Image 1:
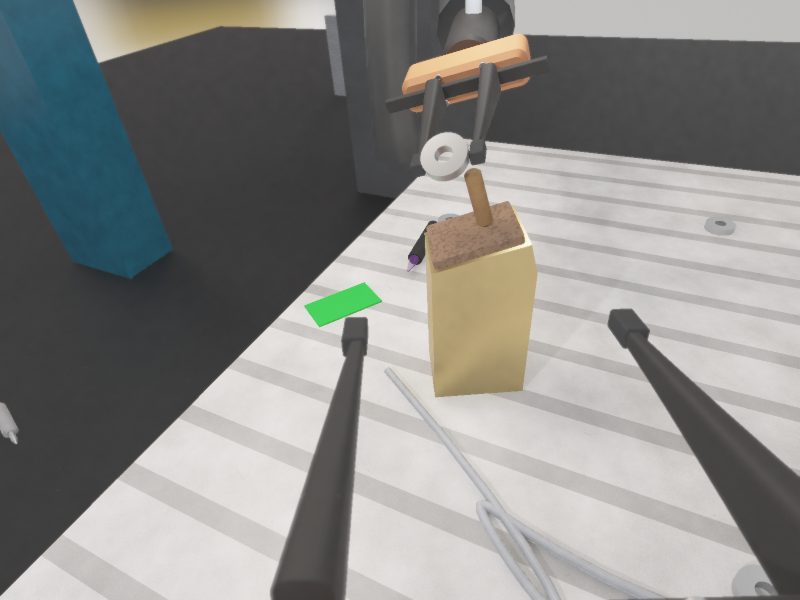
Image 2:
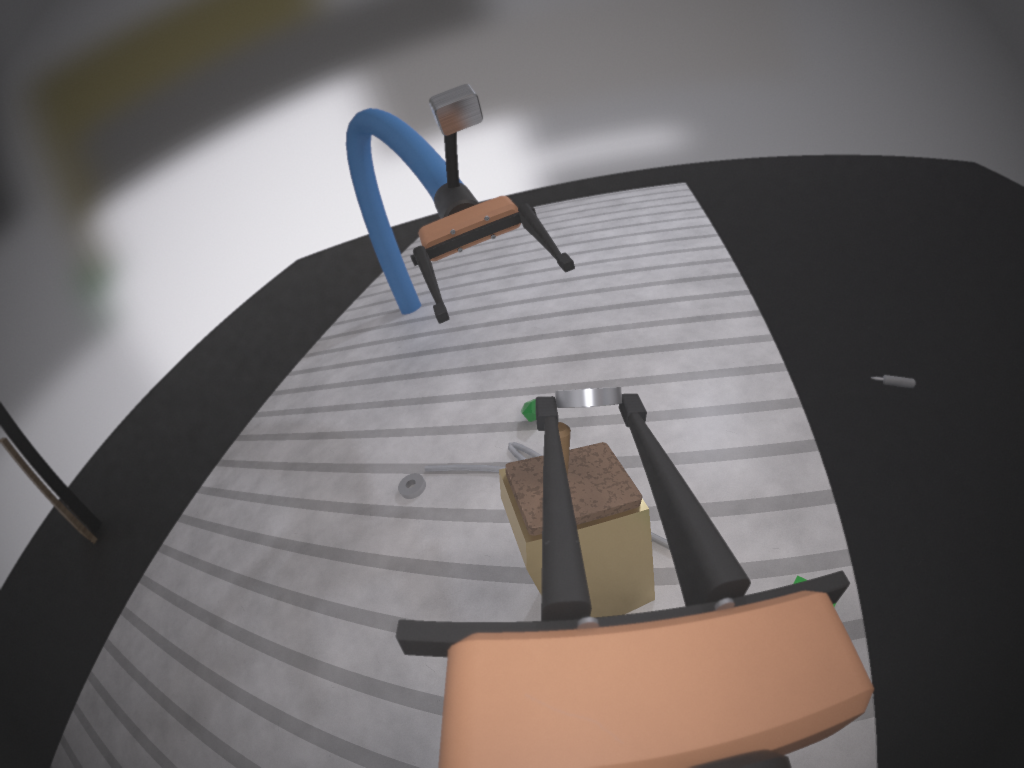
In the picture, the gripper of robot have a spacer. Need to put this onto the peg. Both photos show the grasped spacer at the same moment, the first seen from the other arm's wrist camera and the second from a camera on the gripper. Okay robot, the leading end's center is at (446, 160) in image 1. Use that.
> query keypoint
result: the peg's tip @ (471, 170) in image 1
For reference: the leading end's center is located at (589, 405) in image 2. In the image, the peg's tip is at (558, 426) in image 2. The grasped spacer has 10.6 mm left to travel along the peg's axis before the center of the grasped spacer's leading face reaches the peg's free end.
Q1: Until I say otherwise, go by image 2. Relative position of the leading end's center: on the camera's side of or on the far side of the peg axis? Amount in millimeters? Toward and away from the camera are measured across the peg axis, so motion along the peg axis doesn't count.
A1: 2.8 mm to the far side
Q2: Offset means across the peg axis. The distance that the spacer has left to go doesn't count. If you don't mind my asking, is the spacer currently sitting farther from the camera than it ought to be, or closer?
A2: farther
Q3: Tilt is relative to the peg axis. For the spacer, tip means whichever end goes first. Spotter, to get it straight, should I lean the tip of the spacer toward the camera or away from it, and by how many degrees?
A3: Away from the camera, 33°
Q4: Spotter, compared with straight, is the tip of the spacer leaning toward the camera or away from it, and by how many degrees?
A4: Toward the camera, 33°
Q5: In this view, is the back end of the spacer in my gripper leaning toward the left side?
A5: Yes
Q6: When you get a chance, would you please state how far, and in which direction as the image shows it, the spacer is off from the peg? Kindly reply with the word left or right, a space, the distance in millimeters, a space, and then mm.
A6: right 12.8 mm
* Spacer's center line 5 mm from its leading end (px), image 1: (444, 156)
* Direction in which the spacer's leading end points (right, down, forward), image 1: [0.34, 0.26, 0.90]
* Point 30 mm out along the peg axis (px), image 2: (560, 368)
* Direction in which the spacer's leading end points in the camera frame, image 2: [0.06, 1.00, -0.01]
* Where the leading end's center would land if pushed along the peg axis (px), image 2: (587, 424)
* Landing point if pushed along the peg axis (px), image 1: (451, 175)
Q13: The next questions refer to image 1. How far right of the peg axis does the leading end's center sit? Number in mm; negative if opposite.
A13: -12.9
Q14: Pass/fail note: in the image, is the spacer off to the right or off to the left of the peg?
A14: Off to the left
